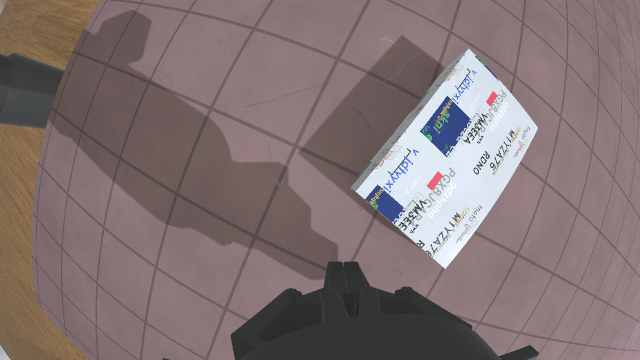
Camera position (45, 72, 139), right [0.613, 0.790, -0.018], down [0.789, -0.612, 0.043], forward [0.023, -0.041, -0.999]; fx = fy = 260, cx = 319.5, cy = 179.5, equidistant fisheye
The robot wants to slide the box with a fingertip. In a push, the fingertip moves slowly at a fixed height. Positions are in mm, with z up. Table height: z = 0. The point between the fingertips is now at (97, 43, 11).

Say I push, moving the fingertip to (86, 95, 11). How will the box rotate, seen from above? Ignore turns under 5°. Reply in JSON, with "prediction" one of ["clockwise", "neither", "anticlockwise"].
{"prediction": "neither"}
